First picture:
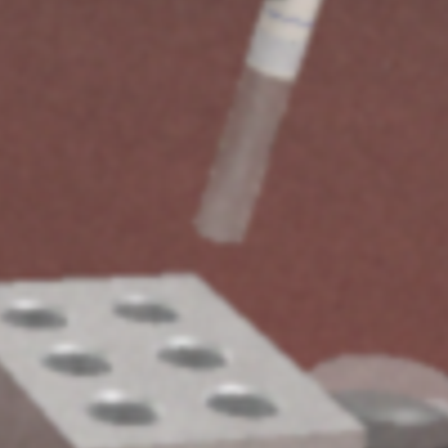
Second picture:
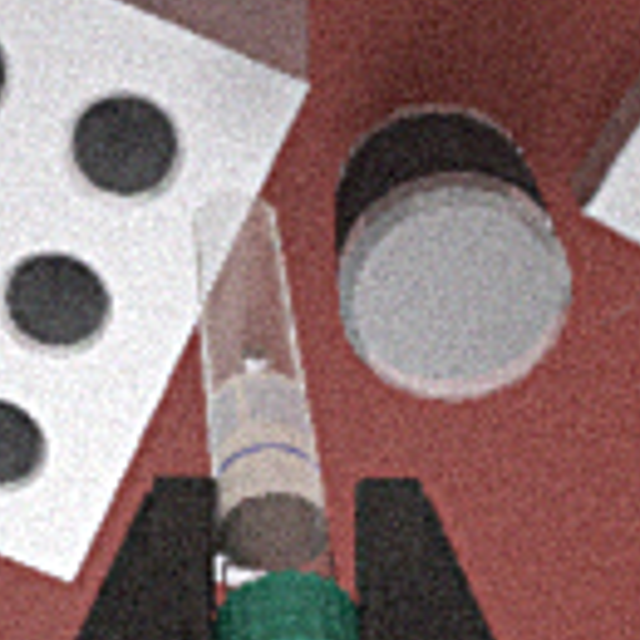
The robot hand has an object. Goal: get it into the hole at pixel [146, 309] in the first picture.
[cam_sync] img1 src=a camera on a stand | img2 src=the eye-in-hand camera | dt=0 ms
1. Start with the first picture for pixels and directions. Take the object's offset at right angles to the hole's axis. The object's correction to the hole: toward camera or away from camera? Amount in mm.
Toward camera, 9.0 mm.
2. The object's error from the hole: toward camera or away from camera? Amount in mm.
Away from camera, 9.0 mm.
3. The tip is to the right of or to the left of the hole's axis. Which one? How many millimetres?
Right, 13.5 mm
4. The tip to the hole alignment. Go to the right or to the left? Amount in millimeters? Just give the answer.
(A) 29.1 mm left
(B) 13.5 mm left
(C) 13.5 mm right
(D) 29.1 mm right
B
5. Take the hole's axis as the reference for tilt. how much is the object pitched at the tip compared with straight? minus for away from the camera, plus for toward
-2°
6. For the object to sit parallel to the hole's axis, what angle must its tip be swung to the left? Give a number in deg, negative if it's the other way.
-11
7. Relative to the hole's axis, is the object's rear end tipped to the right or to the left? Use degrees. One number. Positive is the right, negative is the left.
+11
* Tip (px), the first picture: (217, 232)
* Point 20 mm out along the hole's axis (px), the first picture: (155, 220)
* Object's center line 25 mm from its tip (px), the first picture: (251, 127)
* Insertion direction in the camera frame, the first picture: [-0.10, 0.96, 0.27]
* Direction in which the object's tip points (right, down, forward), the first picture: [-0.28, 0.91, 0.30]
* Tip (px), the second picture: (234, 223)
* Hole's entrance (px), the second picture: (123, 149)
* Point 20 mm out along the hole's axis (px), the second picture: (106, 201)
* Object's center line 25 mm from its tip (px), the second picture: (248, 336)
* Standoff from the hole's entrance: 15.8 mm
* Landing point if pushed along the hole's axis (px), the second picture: (238, 180)
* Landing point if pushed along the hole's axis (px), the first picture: (210, 301)
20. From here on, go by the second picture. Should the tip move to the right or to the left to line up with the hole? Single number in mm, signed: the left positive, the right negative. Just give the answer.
+16.2
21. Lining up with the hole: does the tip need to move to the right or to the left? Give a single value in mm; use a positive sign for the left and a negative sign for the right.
+16.2
